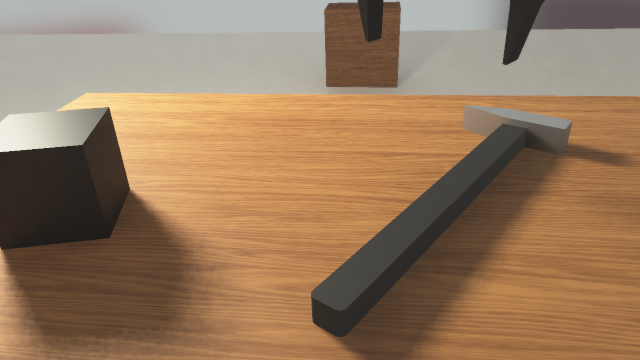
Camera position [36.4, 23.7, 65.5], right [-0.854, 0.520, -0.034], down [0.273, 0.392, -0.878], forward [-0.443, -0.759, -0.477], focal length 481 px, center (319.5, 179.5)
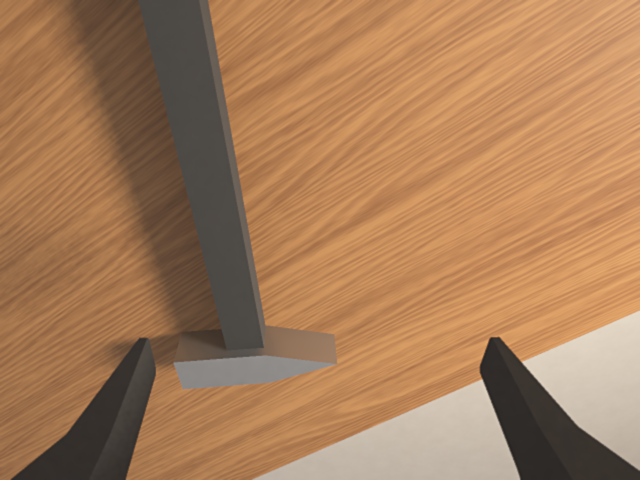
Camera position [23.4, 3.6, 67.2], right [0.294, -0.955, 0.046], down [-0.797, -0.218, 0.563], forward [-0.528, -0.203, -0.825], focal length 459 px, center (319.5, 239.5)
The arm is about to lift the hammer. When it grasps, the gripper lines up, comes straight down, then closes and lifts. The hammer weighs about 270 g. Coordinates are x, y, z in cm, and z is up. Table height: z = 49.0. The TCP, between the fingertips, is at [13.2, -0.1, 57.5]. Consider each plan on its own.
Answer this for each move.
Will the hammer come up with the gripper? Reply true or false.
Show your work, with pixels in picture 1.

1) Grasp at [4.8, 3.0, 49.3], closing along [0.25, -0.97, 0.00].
Open fingertips: [475, 131] and [606, 166]
Their height above the table: 0.3 cm
Way in: a finger hits the hammer at [481, 108].
Answer: false

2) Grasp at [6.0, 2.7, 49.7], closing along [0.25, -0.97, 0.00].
Open fingertips: [461, 129] and [592, 164]
Their height above the table: 0.7 cm
Way in: clear.
The fingers overlap it by 0.9 cm from their tips.
Width at the pads: 2.0 cm
Once gripped, the pads press on it head-on.
Weight: about 270 g
Center of mass: [511, 138], 0.2 cm horizontally from the middle of where it's gripped
The pads can hold that.
Answer: true

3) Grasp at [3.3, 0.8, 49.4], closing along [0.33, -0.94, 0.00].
Open fingertips: [465, 119] and [591, 147]
Their height above the table: 0.4 cm
Way in: clear.
The fingers overlap it by 1.7 cm from their tips.
They meet a corner or a slope.
That's too steep for friction to hold.
Answer: false
